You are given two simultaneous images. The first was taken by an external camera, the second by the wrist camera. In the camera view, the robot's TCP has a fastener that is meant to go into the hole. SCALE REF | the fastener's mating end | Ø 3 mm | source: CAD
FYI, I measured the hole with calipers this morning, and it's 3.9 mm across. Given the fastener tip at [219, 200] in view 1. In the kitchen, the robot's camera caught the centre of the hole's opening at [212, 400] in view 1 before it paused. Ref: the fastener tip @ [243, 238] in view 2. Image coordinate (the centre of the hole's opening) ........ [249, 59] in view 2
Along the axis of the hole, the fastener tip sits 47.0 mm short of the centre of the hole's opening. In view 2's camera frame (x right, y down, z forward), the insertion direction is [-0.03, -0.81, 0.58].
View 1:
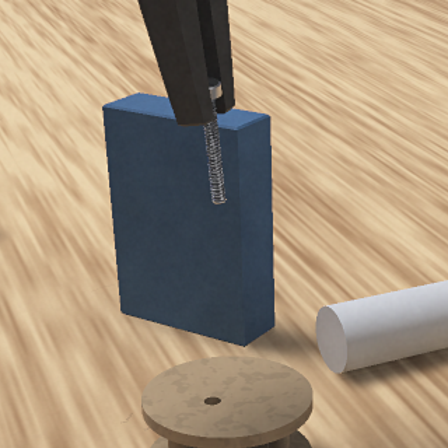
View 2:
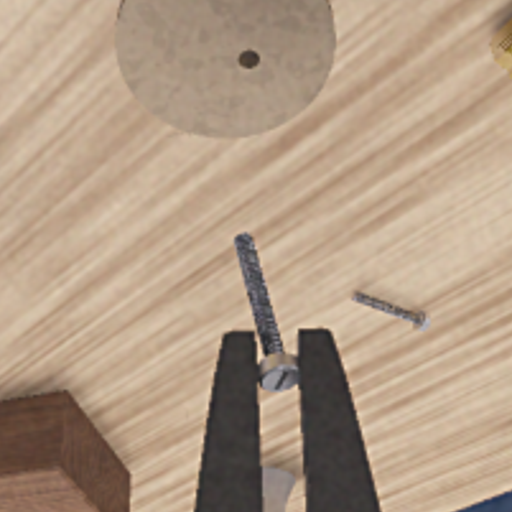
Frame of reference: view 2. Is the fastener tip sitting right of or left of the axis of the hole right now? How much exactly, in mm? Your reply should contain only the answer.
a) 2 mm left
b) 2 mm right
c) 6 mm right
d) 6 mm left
a
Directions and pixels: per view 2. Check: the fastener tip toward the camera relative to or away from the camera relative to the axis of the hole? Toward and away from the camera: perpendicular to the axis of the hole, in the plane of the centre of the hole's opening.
Toward
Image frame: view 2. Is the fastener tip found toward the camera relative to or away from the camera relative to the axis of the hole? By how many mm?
Toward, 3 mm
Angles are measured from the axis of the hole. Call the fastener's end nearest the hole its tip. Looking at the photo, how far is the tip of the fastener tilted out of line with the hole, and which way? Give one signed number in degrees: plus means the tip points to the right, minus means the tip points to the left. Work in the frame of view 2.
-9°
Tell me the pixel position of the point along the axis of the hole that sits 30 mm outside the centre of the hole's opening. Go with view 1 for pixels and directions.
[206, 278]
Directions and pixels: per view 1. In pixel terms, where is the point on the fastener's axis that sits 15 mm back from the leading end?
[211, 134]
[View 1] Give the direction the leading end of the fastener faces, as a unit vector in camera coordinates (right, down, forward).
[0.04, 0.78, 0.63]
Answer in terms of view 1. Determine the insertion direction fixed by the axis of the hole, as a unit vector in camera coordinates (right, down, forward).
[0.00, 0.87, 0.49]
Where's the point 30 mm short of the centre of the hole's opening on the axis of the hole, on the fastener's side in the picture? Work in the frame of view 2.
[254, 173]
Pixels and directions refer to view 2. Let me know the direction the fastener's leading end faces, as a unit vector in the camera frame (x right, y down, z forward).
[-0.19, -0.79, 0.59]
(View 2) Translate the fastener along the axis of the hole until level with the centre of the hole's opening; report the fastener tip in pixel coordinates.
[236, 46]
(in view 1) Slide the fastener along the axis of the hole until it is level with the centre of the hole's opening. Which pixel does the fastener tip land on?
[227, 398]
